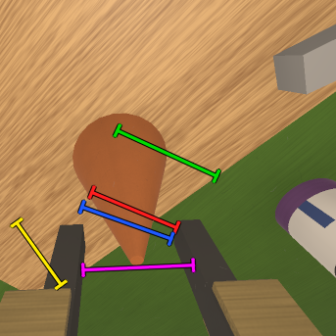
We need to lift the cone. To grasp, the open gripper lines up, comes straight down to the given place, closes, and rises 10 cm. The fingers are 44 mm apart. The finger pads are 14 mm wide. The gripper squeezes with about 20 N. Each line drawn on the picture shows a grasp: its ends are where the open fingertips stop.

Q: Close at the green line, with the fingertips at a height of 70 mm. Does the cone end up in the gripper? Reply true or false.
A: false
